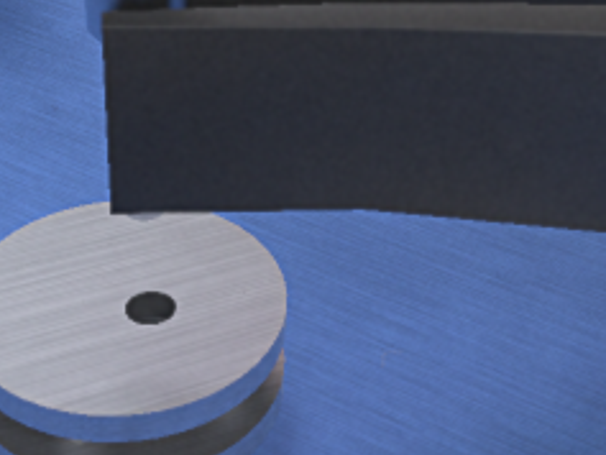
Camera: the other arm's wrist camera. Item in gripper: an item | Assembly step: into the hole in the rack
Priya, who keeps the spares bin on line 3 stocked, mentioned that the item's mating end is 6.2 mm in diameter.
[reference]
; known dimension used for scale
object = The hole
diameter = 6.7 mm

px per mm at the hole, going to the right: 7.7
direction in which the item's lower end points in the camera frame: [-0.06, 0.77, 0.63]
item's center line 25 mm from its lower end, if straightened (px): (138, 23)
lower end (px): (144, 203)
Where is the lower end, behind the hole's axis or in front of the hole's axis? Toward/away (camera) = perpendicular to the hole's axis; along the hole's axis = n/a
in front
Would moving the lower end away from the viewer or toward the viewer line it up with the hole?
away
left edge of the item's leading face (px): (119, 204)
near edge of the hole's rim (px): (151, 325)
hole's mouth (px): (150, 307)
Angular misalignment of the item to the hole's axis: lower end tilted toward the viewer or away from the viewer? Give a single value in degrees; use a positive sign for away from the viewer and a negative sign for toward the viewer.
8
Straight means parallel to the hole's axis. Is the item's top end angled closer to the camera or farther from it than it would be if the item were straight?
It's angled closer to the camera.
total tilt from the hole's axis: 8 degrees
